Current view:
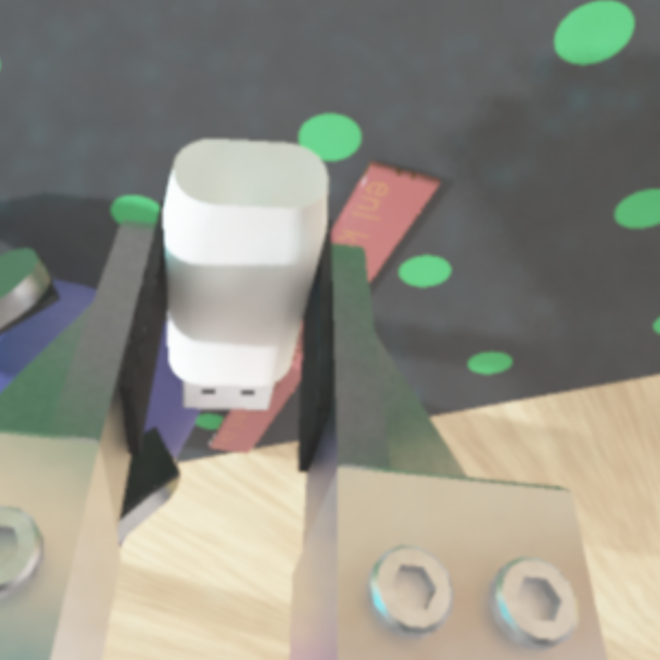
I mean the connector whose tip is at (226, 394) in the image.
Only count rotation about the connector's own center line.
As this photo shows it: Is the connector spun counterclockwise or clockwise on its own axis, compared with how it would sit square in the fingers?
Counterclockwise

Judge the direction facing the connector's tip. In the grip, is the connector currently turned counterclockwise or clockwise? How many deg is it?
5° clockwise

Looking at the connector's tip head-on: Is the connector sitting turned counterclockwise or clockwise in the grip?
Clockwise
